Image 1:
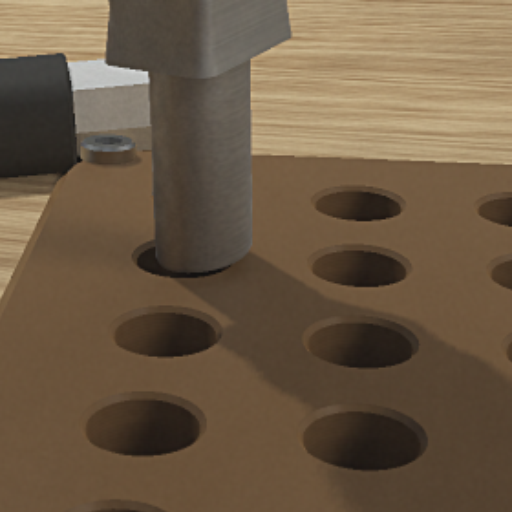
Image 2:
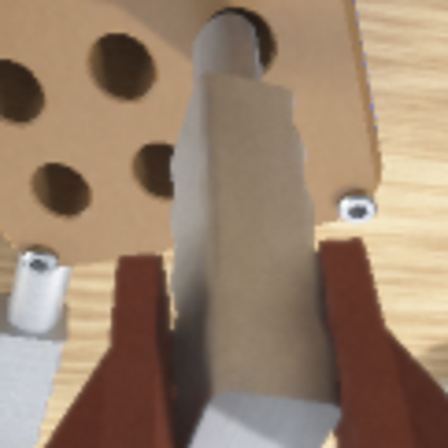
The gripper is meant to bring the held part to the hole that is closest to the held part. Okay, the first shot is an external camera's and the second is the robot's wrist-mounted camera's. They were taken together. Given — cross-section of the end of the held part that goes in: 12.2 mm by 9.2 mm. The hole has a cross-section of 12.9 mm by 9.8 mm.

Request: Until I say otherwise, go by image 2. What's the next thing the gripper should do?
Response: Swing the held part's back end 2 degrees left and 5 degrees away from the camera, pivoting on its tip. Twist it 29 degrees counterclockwise, as seen from its back end. Move the held part 0.2 cm right. Then guide it straight in.
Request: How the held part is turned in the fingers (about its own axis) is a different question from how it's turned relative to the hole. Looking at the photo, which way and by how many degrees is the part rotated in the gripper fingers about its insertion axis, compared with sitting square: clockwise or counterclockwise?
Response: clockwise, 19°
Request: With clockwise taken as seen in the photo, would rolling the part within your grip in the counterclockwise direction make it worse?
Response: No
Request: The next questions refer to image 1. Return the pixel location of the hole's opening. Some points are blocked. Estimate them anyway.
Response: (183, 256)
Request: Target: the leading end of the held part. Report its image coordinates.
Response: (204, 252)
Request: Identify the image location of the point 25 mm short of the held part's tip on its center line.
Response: (198, 18)
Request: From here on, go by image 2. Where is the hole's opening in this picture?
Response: (240, 45)
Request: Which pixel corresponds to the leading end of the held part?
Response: (224, 47)
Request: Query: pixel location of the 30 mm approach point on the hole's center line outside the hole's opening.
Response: (243, 183)
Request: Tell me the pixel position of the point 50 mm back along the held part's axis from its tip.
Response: (243, 289)
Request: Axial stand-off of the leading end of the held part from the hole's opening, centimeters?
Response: 0.1 cm
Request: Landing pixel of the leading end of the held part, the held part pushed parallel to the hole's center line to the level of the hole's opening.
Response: (224, 44)
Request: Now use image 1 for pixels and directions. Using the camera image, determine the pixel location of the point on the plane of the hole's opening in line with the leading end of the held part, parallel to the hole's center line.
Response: (204, 259)
